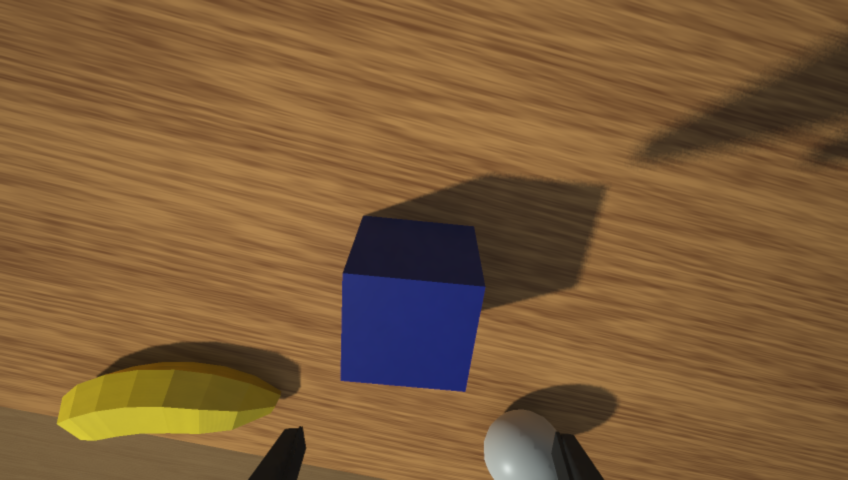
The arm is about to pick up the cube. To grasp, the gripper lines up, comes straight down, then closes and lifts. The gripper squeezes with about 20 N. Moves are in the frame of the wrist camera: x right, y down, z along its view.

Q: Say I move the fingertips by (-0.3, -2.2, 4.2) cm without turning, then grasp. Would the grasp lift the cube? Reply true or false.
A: false

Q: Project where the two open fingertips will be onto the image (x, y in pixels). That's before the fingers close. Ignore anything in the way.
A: (330, 316) and (509, 319)

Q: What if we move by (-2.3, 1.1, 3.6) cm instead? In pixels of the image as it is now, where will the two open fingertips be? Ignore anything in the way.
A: (263, 422) and (449, 426)
